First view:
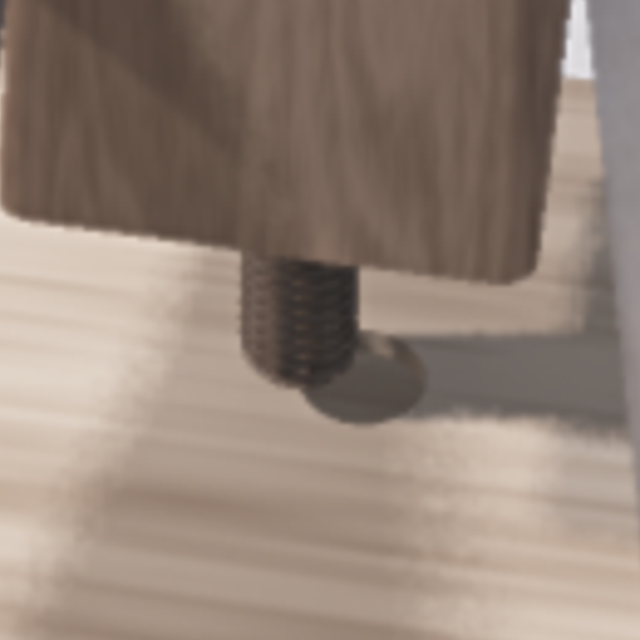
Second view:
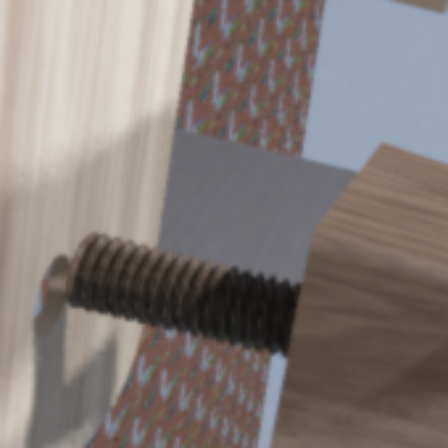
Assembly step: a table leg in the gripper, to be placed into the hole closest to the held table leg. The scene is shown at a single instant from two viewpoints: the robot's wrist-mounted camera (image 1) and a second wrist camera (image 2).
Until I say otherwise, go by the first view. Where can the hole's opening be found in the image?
(361, 376)
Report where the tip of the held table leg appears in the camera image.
(299, 346)
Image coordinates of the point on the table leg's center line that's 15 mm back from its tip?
(301, 174)
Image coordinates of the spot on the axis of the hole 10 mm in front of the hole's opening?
(364, 260)
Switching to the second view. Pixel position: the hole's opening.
(52, 295)
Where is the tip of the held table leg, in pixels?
(82, 269)
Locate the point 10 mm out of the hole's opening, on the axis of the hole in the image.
(154, 318)
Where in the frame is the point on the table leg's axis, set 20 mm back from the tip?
(285, 318)
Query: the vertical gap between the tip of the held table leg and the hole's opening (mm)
2.9
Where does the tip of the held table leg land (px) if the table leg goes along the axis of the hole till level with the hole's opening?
(52, 262)
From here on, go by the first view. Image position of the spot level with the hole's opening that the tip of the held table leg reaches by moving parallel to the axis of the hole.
(298, 379)
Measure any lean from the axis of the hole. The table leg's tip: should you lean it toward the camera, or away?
toward
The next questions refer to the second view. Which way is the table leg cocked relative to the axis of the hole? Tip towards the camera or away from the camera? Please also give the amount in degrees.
1.6° away
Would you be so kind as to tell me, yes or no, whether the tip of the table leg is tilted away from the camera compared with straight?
Yes
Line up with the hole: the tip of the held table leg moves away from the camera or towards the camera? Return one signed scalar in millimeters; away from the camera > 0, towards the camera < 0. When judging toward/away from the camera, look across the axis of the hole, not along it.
2.8
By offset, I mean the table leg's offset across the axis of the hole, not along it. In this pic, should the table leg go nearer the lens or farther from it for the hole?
Farther
